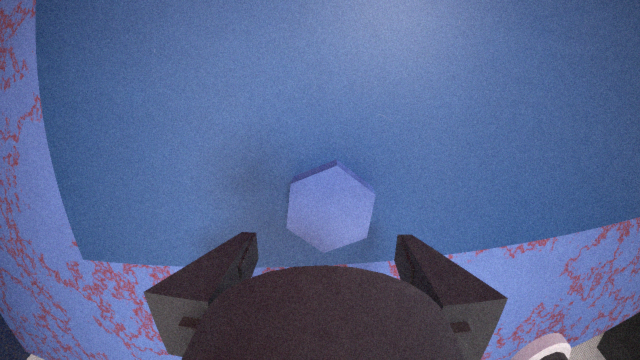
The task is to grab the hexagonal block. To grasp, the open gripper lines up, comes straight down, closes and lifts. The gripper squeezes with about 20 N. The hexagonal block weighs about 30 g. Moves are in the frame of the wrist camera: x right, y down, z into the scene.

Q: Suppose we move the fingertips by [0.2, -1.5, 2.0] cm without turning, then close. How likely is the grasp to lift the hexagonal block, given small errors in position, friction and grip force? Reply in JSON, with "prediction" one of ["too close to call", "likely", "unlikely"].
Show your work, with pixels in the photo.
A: Open fingertips: [267, 214] and [391, 215]
Their height above the table: 2.1 cm
Way in: clear.
Between the pads: nothing. They close 0.6 cm short of it.
Answer: {"prediction": "unlikely"}

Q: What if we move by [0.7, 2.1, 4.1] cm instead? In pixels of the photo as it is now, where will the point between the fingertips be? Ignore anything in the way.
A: [336, 264]

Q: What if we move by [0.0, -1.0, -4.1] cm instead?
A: [328, 245]
